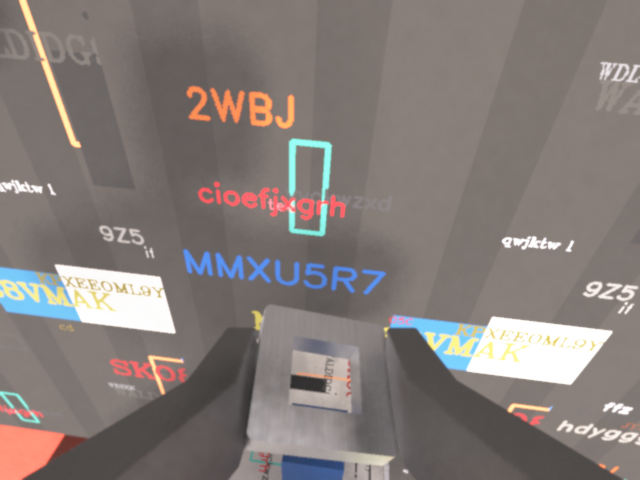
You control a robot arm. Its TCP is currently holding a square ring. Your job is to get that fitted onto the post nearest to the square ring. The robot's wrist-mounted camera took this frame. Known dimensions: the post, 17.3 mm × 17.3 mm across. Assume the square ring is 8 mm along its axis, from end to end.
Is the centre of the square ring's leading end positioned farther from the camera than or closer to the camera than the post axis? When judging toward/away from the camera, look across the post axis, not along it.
farther
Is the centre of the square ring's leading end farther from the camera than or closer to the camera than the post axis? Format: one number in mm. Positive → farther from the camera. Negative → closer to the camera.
7.7
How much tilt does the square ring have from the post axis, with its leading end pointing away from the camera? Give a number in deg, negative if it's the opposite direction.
6
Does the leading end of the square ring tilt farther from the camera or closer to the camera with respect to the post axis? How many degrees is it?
farther, 6°
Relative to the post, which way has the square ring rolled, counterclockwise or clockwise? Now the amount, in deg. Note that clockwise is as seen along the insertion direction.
counterclockwise, 7°
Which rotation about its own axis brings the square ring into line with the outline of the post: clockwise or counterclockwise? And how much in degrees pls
clockwise, 7°
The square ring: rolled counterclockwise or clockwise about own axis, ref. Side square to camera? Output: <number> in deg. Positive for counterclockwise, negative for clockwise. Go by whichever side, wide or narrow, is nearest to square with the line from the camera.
30
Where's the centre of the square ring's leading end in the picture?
(318, 385)
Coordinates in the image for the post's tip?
(316, 434)
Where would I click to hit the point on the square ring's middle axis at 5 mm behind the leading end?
(323, 377)
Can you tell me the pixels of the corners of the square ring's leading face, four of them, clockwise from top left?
(261, 317), (375, 338), (386, 466), (241, 450)
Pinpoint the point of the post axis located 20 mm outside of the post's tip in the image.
(320, 396)
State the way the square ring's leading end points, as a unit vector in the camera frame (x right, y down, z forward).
[-0.28, 0.68, 0.68]
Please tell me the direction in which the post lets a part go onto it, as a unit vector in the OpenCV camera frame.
[-0.06, 0.79, 0.61]
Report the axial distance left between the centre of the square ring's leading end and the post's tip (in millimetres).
12.7 mm
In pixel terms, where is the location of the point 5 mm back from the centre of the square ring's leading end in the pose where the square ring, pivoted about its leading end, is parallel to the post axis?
(319, 375)
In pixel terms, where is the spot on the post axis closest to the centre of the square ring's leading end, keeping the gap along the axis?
(318, 411)
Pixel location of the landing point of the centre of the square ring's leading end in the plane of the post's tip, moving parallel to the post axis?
(316, 409)
